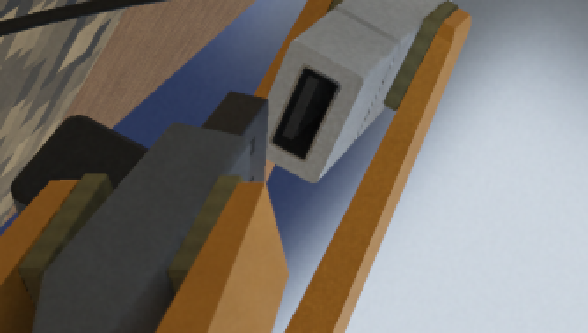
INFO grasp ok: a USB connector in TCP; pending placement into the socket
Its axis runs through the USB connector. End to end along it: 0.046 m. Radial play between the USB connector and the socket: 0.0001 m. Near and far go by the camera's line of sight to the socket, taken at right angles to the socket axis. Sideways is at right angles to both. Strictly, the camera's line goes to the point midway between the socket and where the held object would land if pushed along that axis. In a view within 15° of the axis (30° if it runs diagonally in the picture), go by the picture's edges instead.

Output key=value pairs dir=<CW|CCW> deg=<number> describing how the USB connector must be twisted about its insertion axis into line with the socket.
dir=CW deg=16
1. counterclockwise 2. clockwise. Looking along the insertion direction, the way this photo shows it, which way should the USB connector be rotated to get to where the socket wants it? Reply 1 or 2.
2
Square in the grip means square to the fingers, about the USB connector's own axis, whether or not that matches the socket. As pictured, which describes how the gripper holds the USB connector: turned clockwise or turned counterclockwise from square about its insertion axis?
It's held turned clockwise from square.
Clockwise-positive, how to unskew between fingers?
-13°
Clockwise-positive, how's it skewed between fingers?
+13°
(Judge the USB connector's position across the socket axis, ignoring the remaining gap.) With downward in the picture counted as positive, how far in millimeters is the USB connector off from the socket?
-2.3 mm
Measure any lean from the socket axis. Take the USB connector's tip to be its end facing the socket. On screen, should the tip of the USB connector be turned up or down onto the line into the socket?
down
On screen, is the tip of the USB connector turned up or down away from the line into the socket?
up
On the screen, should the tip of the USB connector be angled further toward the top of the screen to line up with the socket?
No
